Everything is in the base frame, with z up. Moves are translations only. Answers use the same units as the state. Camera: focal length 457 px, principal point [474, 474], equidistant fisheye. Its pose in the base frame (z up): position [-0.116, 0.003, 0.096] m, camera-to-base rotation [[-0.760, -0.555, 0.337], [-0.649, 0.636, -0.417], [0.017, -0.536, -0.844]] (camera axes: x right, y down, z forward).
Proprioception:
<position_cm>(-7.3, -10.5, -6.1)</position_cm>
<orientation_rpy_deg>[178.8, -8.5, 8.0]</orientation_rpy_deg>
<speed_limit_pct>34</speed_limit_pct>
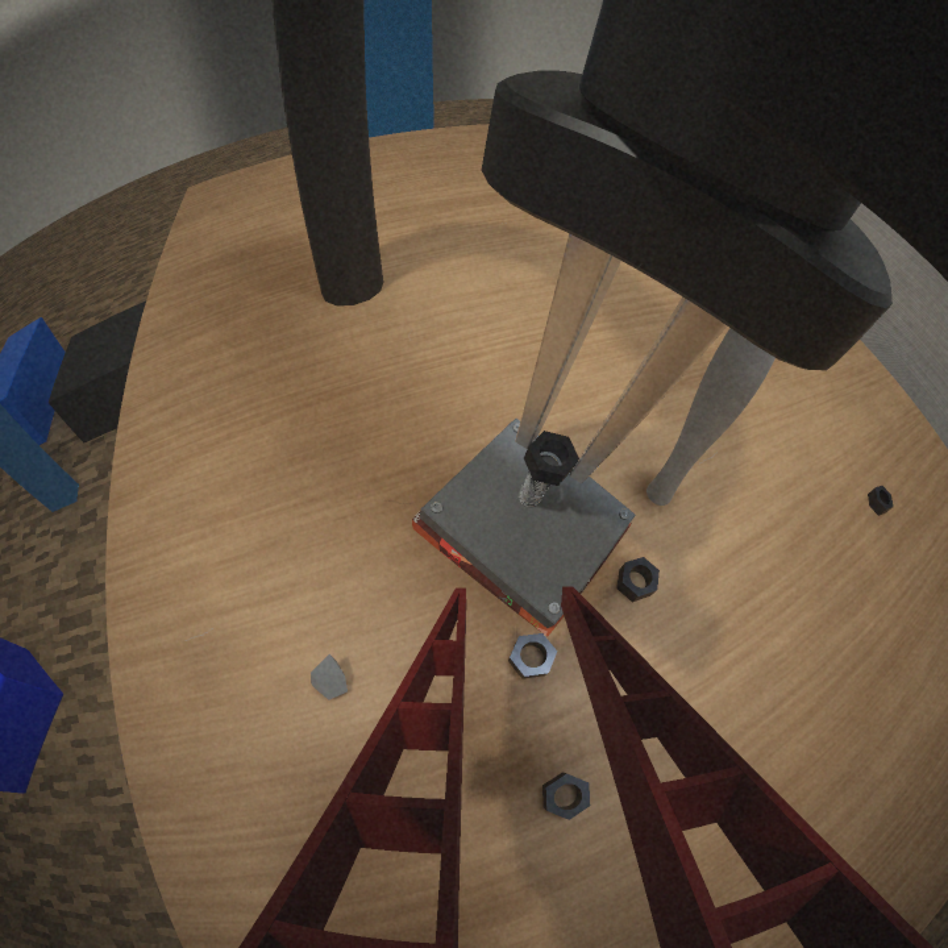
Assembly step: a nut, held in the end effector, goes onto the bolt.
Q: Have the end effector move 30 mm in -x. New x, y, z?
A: (-10.3, -10.5, -6.1)
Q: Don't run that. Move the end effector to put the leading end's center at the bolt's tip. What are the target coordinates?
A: (-7.3, -10.5, -6.2)
